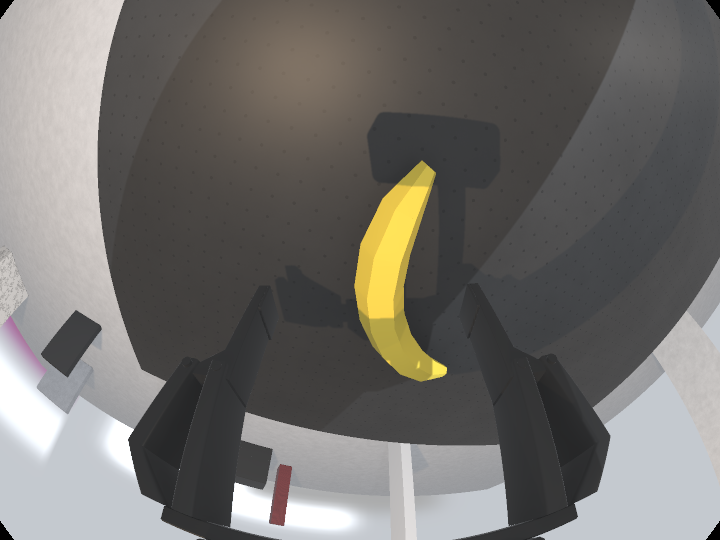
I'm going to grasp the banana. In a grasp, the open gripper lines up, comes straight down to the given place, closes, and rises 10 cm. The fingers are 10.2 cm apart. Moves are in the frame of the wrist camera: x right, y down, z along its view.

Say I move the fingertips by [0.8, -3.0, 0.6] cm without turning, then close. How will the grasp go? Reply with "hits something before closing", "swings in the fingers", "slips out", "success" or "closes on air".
success
